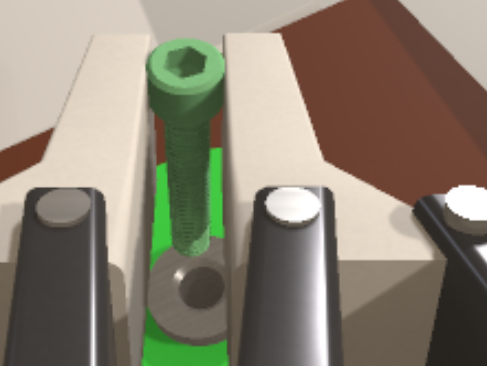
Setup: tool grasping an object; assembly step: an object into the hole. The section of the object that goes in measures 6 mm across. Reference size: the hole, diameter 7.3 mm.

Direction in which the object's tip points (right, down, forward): [0.01, 0.68, 0.74]
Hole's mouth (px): (200, 284)
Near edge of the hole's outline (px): (207, 304)
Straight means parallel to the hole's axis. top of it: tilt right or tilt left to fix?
left
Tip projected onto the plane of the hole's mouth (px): (199, 266)
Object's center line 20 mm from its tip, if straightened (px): (163, 163)
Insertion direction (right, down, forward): [0.17, 0.65, 0.74]
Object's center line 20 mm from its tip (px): (188, 159)
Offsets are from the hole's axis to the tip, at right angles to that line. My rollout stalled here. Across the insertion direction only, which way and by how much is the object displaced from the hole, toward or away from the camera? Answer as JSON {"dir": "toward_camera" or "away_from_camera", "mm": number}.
{"dir": "away_from_camera", "mm": 3.1}
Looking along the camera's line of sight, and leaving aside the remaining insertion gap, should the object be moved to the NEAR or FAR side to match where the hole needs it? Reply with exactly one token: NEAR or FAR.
NEAR
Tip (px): (190, 240)
